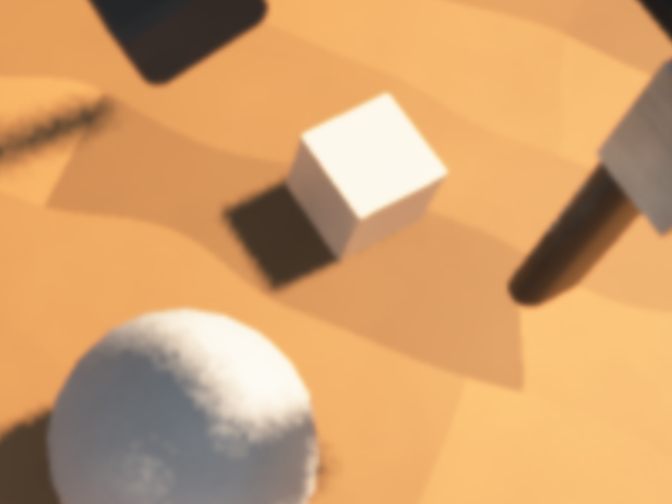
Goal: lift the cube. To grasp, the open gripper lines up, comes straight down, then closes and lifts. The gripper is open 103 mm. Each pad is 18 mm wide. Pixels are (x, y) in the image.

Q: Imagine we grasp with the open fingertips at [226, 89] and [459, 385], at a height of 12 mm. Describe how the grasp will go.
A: It's held firmly, and lifts cleanly.
